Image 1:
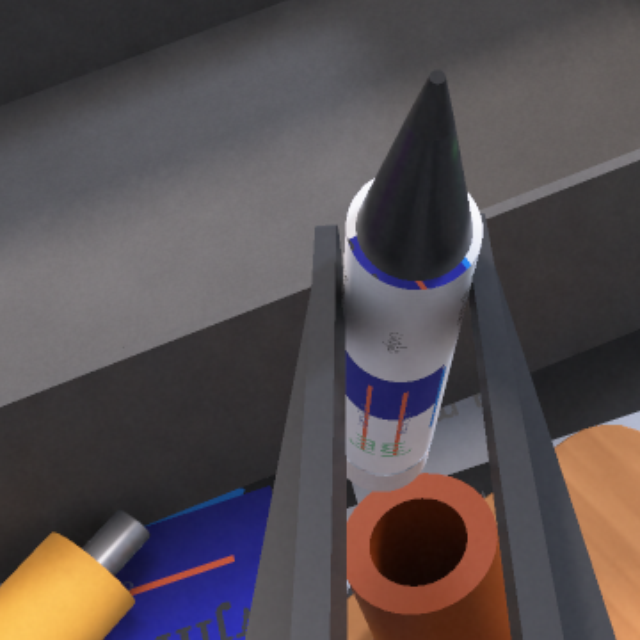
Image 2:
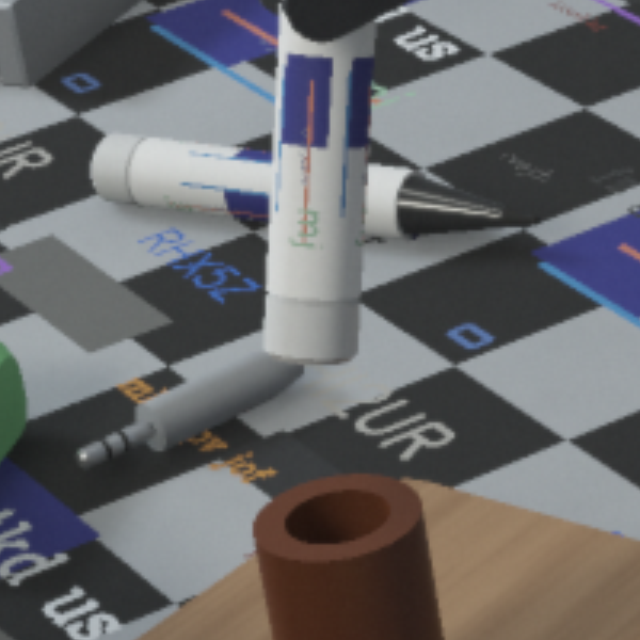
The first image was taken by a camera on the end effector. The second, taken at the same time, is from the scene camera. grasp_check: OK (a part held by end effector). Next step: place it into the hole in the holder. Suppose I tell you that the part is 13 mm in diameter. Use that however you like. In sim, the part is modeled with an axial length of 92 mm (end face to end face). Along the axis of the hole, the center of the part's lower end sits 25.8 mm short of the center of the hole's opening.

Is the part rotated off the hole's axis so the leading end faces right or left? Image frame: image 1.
left
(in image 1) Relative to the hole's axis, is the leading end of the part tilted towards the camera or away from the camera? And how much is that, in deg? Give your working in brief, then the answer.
Leading end at [380, 448]
50 mm back along its center line: [403, 298]
If it were straight, that would be at [290, 201]
The difference has a component of 109.0 px towards the camera
At about 6.77 px/mm, that's 109.0 / 6.77 = 16.1 mm
Its tail end leans asin(16.1 / 50) = 19° that way, so its leading end points away from the camera
Answer: 19° away
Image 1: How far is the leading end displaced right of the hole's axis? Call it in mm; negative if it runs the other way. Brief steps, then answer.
Leading end at [380, 448], hole at [418, 541]
Gap along the axis ≈ 25.8 mm
Pushed straight in, it lands at [414, 541]
Its miss has a component of 3.2 px left
Scale that way ≈ 6.64 px/mm
Offset = 3.2 / 6.64 = 0.5 mm
Answer: -0.5
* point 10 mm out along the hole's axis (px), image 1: [405, 507]
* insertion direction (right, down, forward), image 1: [0.18, 0.62, 0.76]
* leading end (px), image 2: [310, 357]
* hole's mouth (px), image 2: [337, 517]
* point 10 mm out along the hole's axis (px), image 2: [326, 455]
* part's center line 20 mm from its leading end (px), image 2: [317, 214]
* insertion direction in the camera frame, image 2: [0.09, 0.88, 0.47]
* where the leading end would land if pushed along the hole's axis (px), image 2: [338, 518]
